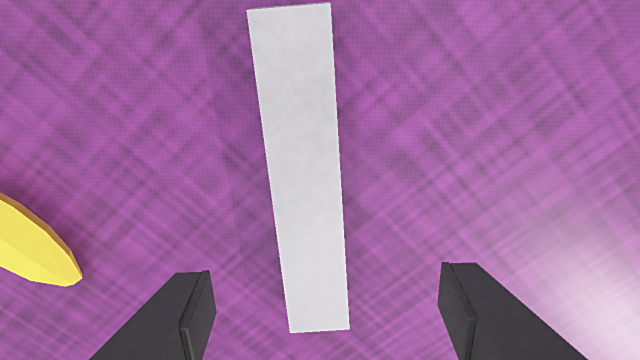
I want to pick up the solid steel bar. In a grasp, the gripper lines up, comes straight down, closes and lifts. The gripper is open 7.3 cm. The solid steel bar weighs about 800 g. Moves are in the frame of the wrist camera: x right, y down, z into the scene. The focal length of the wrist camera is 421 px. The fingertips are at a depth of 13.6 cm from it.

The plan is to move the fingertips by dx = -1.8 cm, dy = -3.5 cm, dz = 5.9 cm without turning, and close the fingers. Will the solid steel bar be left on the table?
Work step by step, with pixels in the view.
Open fingertips: [208, 183] and [365, 177]
Their height above the table: 1.2 cm
Way in: clear.
The fingers overlap it by 0.9 cm from their tips.
Width at the pads: 3.1 cm
Once gripped, the pads press on it head-on.
Weight: about 800 g
Center of mass: [307, 186], 0.5 cm horizontally from the middle of where it's gripped
The pads can hold that.
Answer: No
